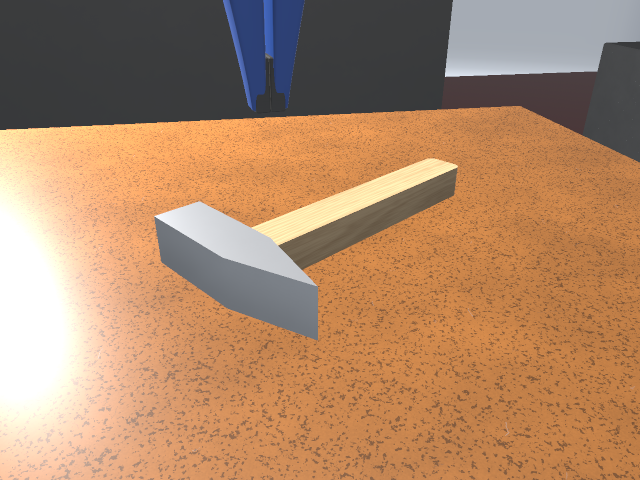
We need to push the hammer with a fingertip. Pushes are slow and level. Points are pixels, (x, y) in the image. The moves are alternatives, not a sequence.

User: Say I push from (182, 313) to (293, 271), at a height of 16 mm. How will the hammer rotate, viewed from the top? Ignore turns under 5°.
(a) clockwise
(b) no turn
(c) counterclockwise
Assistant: c

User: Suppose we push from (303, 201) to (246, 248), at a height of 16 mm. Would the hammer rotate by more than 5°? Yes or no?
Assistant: Yes

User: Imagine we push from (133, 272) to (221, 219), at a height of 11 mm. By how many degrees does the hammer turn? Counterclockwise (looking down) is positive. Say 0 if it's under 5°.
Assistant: -46

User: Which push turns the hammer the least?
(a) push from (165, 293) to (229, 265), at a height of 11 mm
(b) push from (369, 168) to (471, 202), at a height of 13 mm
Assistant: (a)

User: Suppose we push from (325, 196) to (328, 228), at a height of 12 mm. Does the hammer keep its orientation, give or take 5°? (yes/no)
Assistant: no

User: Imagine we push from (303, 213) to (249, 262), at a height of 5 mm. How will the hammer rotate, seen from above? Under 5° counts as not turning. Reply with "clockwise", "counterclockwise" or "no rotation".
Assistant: clockwise

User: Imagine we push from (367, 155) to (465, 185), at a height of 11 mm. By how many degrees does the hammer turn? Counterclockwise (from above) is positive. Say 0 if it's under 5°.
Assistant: -14
